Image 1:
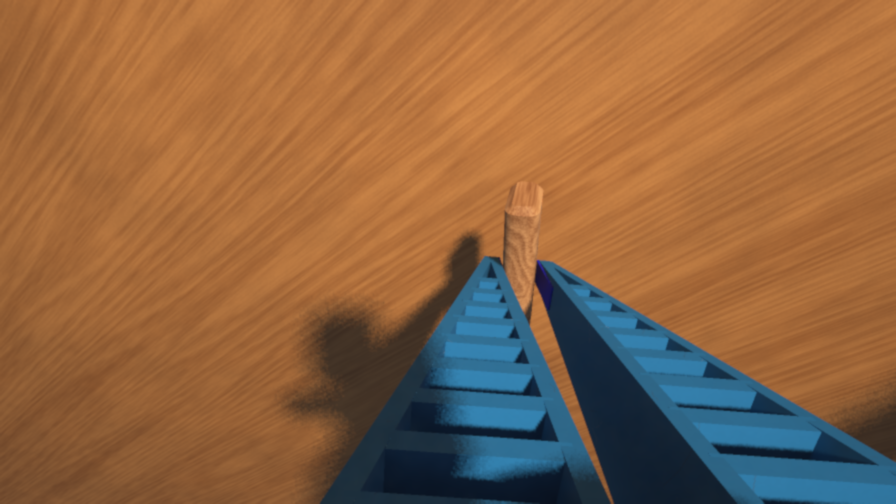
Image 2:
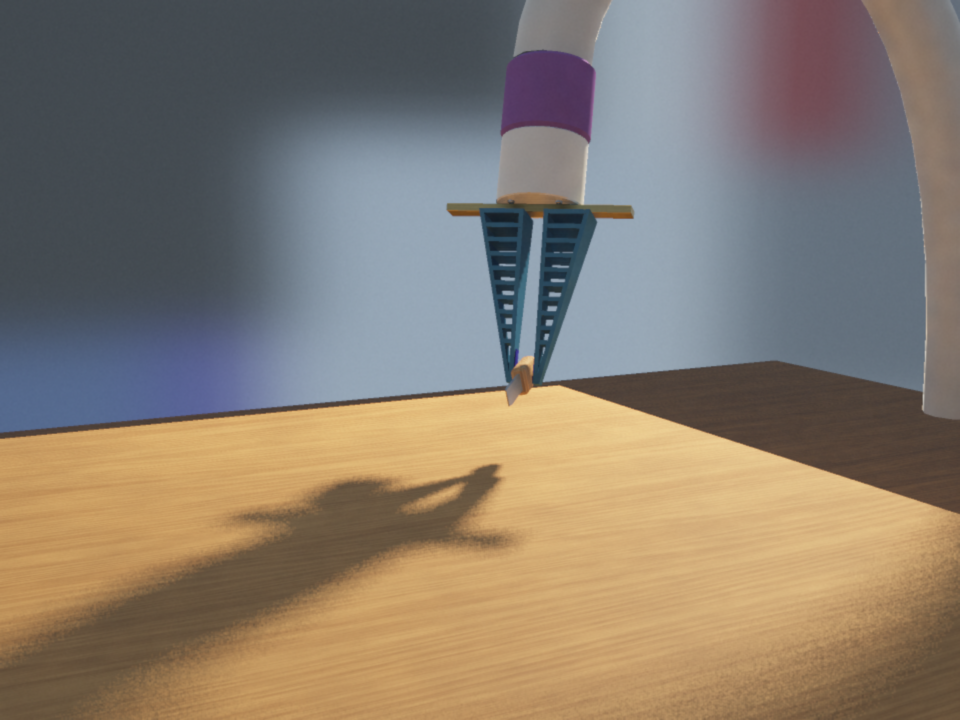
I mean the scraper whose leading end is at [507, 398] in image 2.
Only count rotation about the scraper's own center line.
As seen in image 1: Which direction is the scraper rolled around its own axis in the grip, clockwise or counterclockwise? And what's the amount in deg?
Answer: Clockwise, 12°
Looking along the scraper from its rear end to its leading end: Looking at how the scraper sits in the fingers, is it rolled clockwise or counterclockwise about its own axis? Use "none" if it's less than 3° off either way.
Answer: Clockwise
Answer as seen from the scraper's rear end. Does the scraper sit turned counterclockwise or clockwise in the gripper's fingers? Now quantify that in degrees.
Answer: Clockwise, 12°
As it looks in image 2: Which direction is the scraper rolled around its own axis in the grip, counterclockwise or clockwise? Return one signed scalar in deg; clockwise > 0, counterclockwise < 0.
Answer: -12
